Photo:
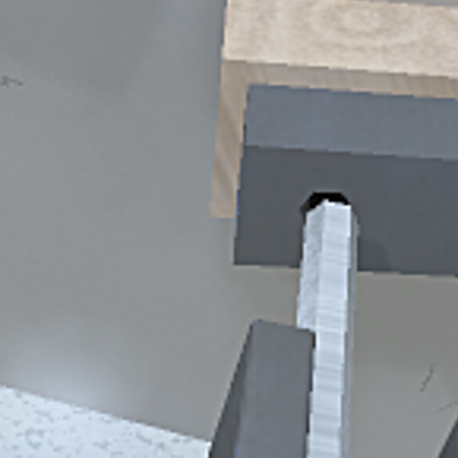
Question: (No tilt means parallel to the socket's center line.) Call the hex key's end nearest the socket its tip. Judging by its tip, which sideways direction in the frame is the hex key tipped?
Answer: Right
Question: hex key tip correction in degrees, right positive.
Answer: -3.9
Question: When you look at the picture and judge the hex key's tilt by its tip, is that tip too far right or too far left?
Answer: The tip is too far right.
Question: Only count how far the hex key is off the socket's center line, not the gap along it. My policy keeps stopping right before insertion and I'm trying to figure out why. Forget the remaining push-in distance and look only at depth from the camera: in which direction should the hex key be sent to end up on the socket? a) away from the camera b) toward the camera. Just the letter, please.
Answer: a
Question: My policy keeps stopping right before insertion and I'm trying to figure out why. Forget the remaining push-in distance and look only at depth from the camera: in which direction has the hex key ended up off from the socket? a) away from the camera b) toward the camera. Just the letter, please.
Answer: b
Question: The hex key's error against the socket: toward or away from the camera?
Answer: Toward
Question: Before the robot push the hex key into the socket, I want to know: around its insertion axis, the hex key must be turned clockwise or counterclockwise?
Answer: Counterclockwise
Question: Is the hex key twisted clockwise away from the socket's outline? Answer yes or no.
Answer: Yes
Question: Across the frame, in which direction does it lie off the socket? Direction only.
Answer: right
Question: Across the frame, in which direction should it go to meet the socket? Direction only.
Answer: left
